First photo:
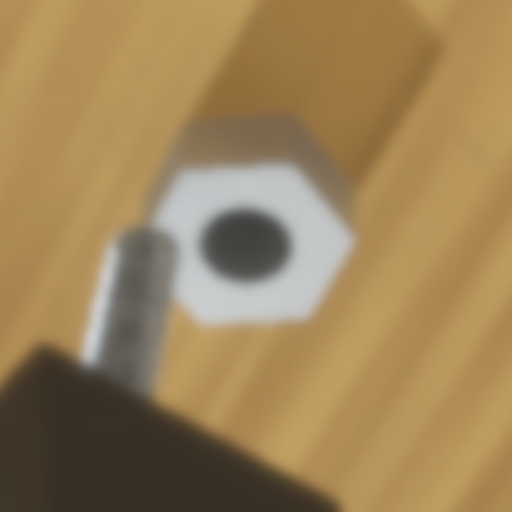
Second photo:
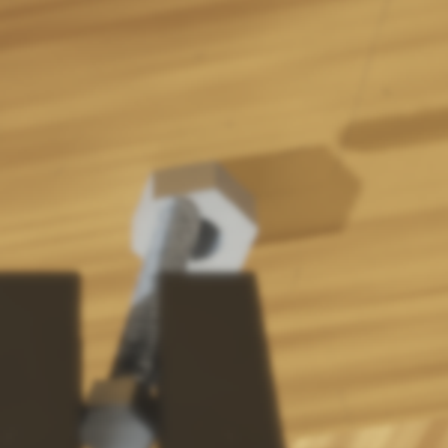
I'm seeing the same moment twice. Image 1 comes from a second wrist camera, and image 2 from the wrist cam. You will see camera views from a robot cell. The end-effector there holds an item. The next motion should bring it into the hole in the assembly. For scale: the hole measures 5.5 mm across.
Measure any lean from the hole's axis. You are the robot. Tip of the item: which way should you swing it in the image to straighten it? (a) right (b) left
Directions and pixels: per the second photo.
b
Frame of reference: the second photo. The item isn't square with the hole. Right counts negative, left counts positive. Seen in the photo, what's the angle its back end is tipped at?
10°
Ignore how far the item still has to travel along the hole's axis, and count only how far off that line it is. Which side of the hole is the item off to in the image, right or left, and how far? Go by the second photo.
Left, 1.2 mm
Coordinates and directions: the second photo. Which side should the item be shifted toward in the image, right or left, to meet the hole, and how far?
Right, 1.2 mm
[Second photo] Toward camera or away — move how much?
5.6 mm away from the camera.
